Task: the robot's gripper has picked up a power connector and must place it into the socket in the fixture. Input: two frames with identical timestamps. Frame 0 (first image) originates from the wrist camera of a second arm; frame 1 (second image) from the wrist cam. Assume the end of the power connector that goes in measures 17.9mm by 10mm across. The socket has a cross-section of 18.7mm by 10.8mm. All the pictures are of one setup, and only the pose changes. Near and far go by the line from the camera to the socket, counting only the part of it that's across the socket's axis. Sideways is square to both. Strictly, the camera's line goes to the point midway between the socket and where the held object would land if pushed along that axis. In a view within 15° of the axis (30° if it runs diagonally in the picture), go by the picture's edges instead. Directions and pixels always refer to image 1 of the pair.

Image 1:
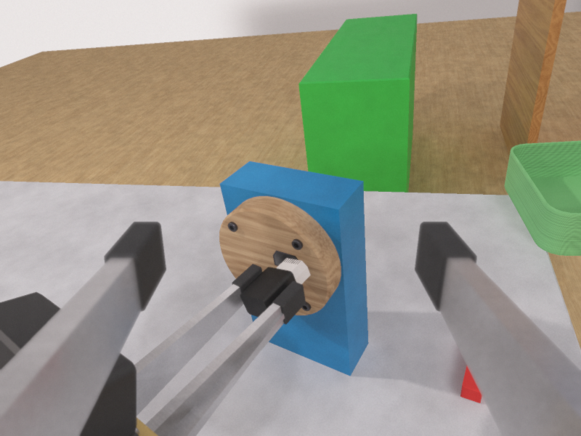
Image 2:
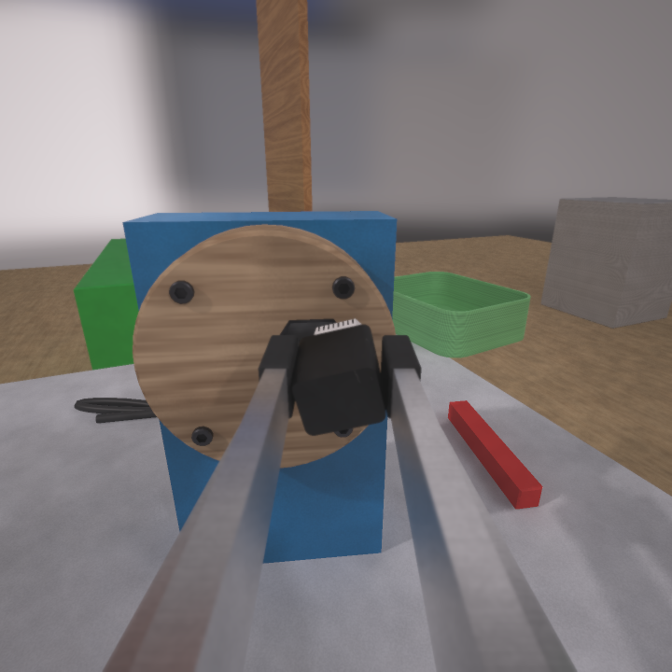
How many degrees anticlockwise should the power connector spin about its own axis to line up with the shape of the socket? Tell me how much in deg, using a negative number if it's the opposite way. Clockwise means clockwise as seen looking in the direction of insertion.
-14

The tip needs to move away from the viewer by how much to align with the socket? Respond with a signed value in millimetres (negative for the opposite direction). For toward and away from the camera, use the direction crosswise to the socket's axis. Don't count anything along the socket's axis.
5.9

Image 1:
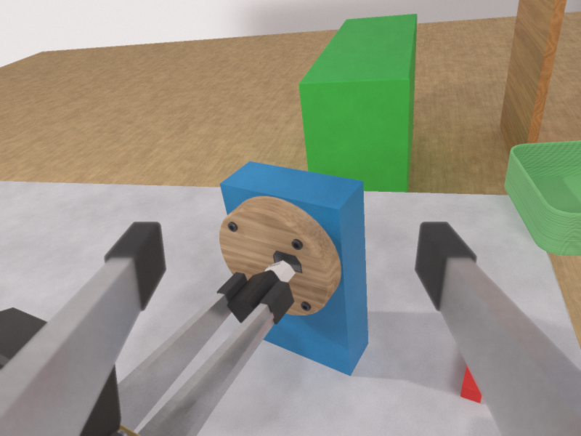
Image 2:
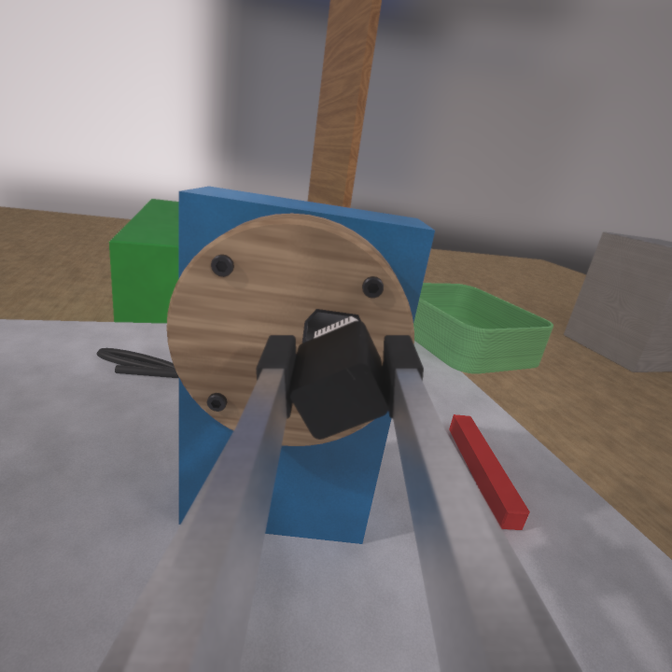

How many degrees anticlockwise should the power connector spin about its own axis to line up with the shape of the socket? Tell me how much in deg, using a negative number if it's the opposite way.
-33

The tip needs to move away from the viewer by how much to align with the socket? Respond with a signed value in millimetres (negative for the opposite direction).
1.8

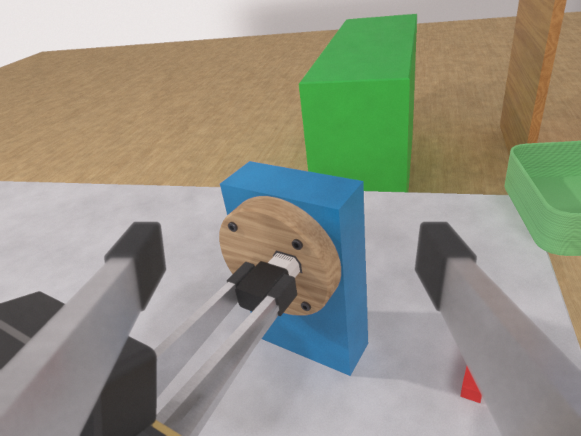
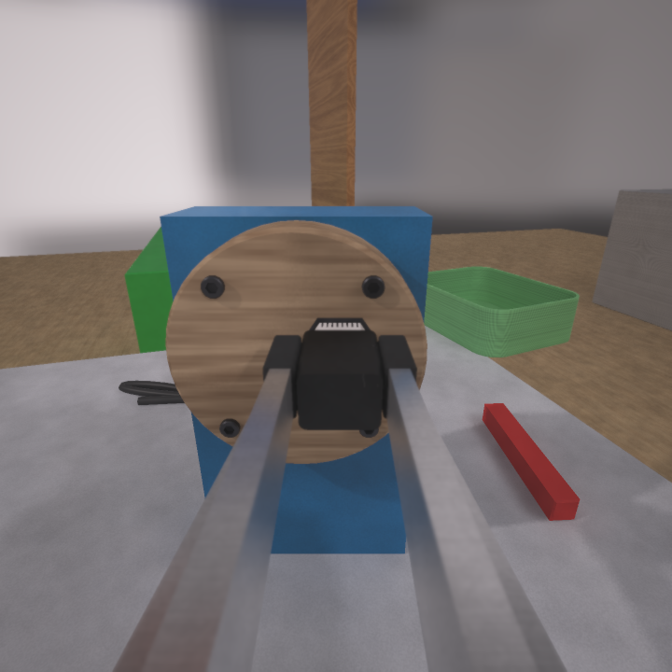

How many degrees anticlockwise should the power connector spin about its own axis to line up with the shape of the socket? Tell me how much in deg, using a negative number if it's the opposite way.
0

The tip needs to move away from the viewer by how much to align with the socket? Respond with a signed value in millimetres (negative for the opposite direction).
0.0

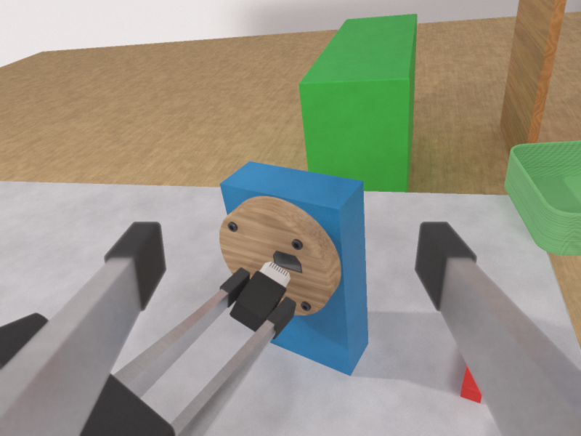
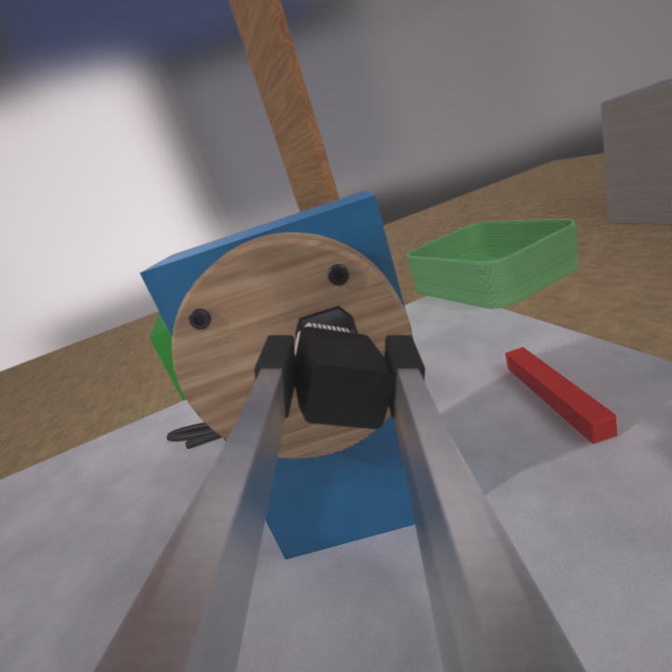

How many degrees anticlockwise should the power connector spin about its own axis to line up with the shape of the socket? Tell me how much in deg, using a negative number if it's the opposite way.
30

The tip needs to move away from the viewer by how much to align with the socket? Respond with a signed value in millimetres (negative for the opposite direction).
0.2

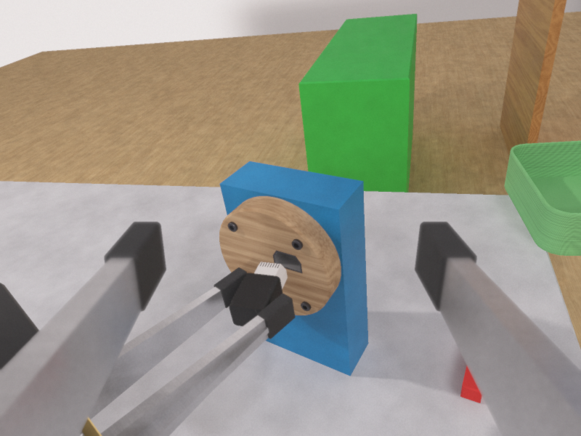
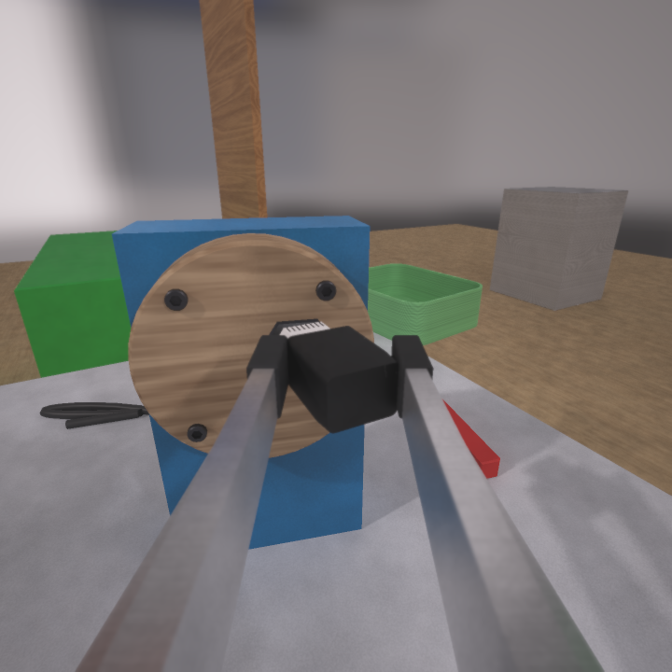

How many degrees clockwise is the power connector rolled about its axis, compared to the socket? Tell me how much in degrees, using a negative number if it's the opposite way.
0

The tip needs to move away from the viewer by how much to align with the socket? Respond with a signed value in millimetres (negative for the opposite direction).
4.4

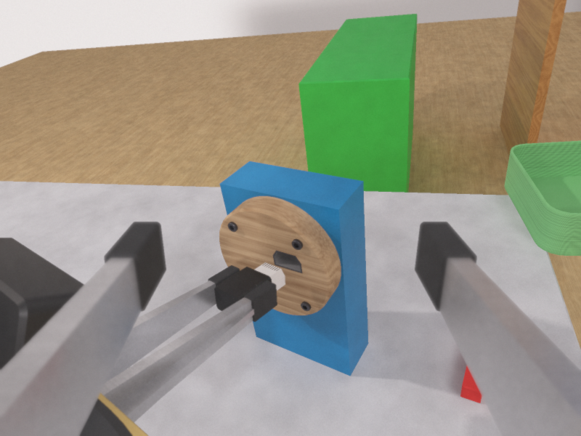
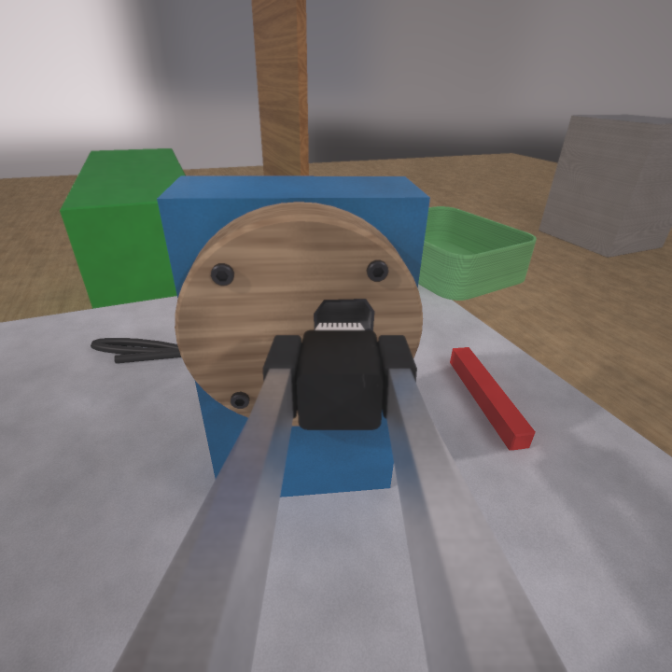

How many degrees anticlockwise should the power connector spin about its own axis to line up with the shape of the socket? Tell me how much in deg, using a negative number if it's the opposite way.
-1

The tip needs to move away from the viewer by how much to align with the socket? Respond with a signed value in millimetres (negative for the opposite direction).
-2.7
